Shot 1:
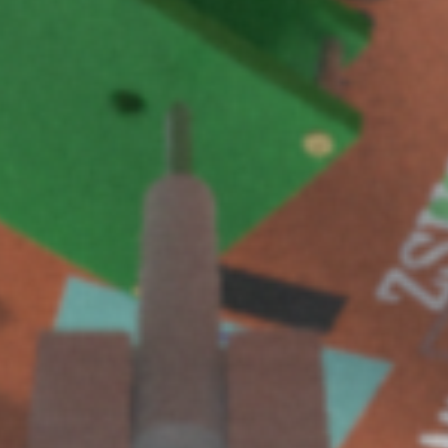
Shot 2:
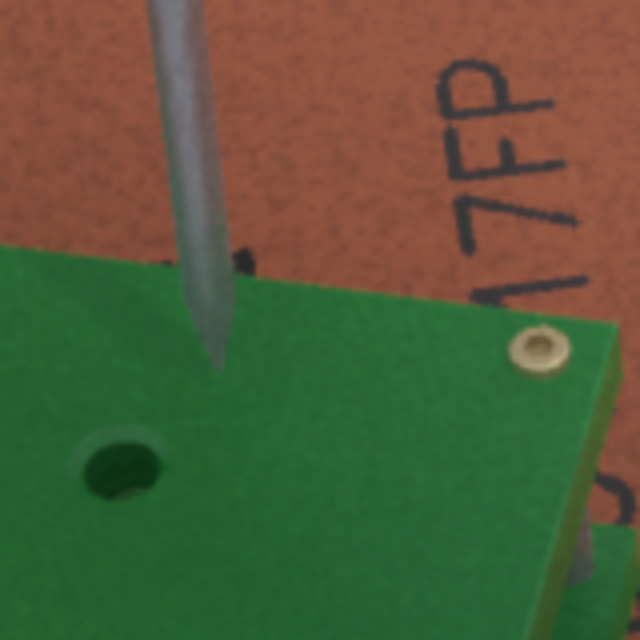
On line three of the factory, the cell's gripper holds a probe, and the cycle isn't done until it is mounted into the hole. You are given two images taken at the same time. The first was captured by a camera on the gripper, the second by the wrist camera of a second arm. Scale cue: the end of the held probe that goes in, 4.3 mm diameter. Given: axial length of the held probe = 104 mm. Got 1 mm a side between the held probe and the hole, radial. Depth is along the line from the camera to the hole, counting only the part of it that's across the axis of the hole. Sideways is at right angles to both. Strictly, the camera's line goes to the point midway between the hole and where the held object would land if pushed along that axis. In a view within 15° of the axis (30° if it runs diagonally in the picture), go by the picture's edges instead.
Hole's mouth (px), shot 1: (126, 106)
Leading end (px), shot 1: (179, 99)
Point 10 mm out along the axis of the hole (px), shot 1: (114, 143)
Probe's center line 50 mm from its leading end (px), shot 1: (179, 232)
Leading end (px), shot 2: (218, 369)
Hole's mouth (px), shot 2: (119, 462)
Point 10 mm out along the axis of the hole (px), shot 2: (88, 376)
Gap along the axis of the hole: 1.7 mm
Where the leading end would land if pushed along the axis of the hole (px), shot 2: (222, 383)
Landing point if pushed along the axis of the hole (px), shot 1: (180, 93)
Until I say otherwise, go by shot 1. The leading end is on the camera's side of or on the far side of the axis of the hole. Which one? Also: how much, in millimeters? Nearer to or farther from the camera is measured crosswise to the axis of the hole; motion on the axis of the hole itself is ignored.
Camera's side, 7.2 mm
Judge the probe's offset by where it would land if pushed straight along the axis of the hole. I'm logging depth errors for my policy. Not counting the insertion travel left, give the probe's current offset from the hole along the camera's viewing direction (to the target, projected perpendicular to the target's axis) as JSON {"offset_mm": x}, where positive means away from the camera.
{"offset_mm": -7.2}
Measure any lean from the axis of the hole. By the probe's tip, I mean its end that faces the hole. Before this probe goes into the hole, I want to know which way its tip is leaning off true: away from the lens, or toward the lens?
Away from the lens
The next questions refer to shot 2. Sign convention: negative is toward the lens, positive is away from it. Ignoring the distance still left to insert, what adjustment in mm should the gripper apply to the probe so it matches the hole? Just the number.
-5.5
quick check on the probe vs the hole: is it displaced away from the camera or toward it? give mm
away from the camera, 5.5 mm
